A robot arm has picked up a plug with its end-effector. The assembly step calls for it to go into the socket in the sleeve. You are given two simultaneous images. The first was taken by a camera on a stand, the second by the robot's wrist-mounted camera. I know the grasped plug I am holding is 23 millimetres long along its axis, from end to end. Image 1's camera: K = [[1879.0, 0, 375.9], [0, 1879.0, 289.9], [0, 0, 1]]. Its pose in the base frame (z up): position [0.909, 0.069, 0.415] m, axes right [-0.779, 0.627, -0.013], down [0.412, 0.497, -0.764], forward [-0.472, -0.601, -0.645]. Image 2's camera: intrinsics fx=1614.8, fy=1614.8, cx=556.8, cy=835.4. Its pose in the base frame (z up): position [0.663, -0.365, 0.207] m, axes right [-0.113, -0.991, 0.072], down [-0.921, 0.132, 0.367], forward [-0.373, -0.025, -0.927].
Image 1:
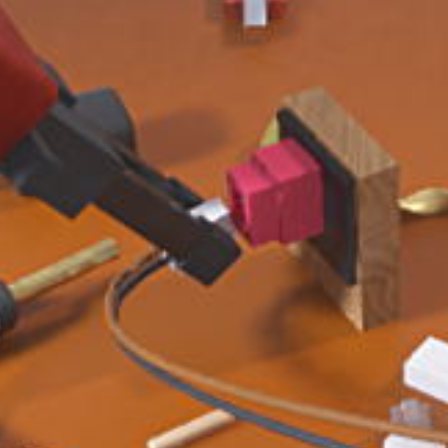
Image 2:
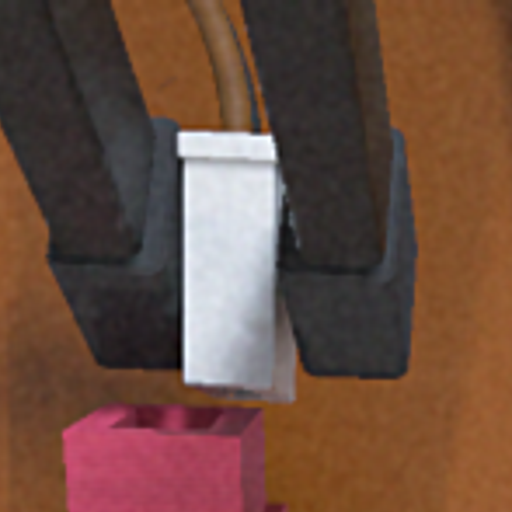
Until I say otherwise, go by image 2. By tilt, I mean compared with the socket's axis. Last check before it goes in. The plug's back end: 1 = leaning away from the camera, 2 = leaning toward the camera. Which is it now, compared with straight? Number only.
1
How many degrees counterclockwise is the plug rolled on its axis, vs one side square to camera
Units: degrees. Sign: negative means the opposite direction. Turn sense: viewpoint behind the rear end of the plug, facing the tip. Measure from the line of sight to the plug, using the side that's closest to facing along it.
-10
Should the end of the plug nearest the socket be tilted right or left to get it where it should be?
right
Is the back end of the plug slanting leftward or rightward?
It slants rightward.
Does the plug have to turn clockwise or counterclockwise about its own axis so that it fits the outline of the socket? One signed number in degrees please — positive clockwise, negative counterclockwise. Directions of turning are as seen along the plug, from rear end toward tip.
-4
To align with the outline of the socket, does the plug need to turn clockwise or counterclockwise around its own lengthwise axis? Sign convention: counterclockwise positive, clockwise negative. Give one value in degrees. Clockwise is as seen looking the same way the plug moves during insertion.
+4
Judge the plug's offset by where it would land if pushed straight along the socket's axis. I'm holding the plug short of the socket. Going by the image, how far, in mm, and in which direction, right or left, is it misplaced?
7 mm, right
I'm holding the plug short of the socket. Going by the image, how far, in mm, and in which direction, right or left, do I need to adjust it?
7 mm, left
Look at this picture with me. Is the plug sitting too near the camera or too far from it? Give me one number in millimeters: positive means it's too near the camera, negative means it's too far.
-7 mm
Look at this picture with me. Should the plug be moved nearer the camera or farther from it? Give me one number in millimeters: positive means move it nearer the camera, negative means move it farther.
+7 mm
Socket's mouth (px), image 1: [239, 208]
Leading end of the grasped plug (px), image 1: [227, 219]
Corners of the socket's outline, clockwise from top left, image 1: [231, 182], [244, 197], [247, 235], [234, 220]
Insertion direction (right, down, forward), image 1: [0.86, -0.33, 0.38]
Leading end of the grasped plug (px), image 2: [241, 394]
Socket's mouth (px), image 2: [170, 418]
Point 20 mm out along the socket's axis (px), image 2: [159, 196]
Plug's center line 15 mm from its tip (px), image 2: [242, 238]
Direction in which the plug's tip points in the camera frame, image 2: [-0.04, 0.98, 0.17]
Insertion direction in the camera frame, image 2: [-0.04, 0.93, 0.37]
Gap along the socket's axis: 2 mm
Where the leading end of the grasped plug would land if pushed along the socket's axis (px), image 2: [242, 410]
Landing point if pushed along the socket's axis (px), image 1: [232, 218]
